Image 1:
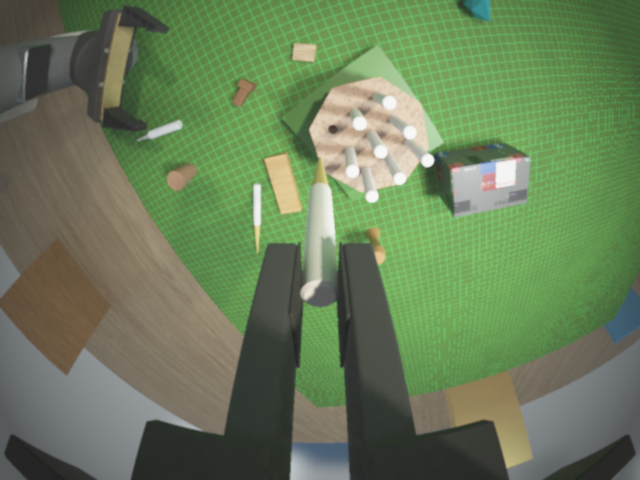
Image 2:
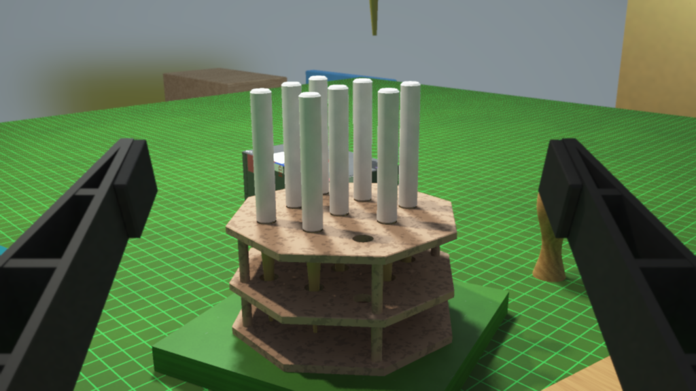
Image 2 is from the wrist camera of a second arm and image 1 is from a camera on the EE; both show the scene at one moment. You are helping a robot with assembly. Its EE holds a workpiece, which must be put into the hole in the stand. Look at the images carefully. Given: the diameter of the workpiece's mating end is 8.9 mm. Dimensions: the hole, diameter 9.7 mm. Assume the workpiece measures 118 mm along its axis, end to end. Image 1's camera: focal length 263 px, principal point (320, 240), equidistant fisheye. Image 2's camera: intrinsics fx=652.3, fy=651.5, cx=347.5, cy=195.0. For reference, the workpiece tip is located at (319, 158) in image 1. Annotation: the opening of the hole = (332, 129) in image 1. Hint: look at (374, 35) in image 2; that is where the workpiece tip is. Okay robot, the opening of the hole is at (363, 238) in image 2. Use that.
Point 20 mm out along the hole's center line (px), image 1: (332, 133)
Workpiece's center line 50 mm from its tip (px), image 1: (319, 188)
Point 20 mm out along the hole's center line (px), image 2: (363, 196)
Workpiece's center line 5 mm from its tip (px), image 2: (374, 22)
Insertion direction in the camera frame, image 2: [0.01, 0.95, 0.30]
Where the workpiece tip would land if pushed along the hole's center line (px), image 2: (373, 241)
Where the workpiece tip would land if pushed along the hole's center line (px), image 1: (327, 131)
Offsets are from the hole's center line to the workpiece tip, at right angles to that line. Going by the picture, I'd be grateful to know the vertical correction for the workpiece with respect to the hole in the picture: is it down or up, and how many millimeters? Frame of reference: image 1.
Up, 2.6 mm
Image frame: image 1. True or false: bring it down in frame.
False
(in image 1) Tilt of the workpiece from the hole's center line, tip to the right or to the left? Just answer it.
Left
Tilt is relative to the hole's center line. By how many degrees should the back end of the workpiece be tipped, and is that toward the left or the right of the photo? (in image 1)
4°, toward the left.
